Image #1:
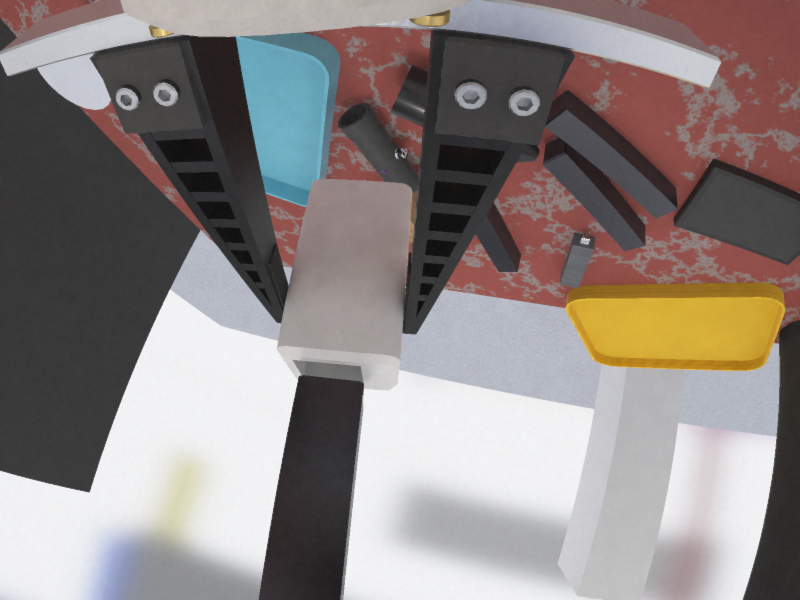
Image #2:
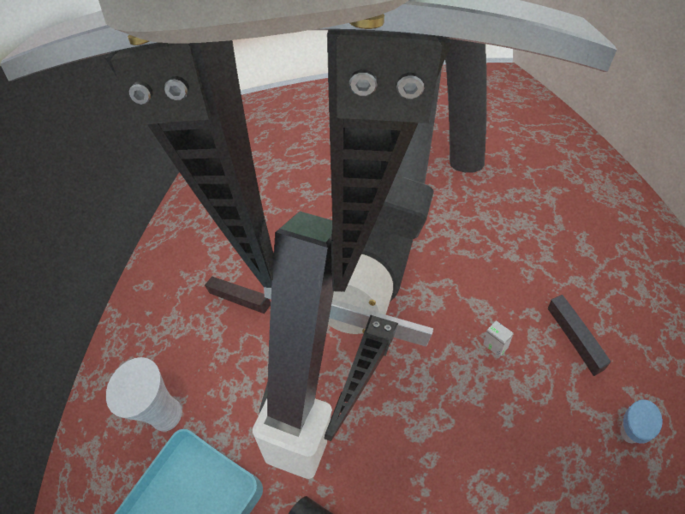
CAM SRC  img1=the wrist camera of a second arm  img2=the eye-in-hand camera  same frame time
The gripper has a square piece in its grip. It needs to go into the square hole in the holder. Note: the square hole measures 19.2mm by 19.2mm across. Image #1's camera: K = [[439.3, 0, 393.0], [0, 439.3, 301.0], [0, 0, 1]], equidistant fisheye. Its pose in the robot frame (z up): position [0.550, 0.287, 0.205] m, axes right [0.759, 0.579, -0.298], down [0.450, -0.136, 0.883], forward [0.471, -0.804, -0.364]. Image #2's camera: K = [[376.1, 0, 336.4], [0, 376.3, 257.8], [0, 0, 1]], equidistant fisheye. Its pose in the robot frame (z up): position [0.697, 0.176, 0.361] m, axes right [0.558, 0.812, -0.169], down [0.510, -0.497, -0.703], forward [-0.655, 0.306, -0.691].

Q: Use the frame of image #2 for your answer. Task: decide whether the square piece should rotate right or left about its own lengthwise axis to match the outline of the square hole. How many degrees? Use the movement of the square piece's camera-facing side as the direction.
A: Right, 2°
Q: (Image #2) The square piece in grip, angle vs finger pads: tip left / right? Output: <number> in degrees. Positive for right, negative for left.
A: -7
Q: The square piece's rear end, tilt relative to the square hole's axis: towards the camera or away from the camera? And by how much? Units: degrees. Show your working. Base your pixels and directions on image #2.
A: If it were straight, the square piece would be seen about 22° from end-on
It's seen about 35° from end-on
Its rear end leans 35 - 22 = 13° away from the camera, so its tip points towards the camera
=> Away, 13°
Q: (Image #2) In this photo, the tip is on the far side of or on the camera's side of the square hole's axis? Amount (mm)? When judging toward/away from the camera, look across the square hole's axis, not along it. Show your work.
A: Image #2: tip at (290,410), square hole at (287,414)
Image #1: tip at (333,391), square hole at (330,373)
Let g be the gap along the axis, d the offset away from image #2's camera, and s the offset to the right in image #2
s ≈ 1.7 mm
In image #2 it looks 1.7 mm out along the axis: 0.36 g + 0.93 d - 0.01 s = 1.7
In image #1 it looks 5.3 mm out along the axis: 0.96 g - 0.22 d - 0.16 s = 5.3
Solving: g = 5.7 mm, d = -0.4 mm
=> Camera's side, 0.4 mm
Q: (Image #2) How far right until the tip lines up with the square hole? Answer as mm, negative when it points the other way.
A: -1.7
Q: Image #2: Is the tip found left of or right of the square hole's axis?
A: Right
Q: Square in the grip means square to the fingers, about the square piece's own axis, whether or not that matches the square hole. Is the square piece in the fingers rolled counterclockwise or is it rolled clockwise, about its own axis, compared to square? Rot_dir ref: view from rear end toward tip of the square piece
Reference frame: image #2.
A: Clockwise
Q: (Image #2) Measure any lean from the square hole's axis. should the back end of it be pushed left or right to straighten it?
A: left
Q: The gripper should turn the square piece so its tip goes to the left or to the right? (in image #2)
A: So the tip goes to the right.
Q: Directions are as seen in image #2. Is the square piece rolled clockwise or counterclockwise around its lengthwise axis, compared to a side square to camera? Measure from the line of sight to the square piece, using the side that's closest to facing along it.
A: Clockwise
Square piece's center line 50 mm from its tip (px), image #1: (308,565)
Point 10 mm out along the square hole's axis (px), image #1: (325,405)
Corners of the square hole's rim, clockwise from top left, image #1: (292,359), (360,366), (363,384), (303,378)
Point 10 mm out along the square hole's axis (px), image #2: (286,407)
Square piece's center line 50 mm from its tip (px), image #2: (298,341)
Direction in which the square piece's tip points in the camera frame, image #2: [-0.14, 0.84, 0.52]
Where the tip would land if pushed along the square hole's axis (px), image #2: (291,414)
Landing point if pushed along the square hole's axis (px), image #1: (335,373)
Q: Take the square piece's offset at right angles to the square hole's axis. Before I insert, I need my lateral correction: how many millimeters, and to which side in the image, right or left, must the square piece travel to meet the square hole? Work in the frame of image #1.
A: 1.6 mm, left
